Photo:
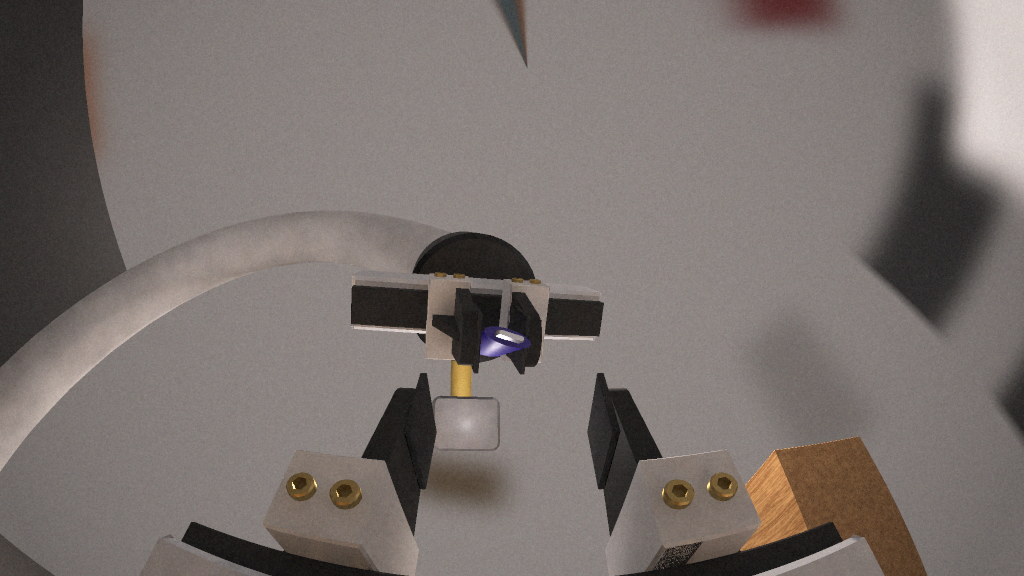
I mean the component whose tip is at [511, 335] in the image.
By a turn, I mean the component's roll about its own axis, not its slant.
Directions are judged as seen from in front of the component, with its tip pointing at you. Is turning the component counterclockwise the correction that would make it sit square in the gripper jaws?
yes
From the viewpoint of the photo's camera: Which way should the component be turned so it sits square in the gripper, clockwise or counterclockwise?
counterclockwise
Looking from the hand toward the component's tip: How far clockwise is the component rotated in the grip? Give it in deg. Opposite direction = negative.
-16
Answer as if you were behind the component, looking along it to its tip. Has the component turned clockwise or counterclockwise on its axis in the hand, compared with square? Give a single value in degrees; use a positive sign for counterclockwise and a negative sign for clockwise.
16
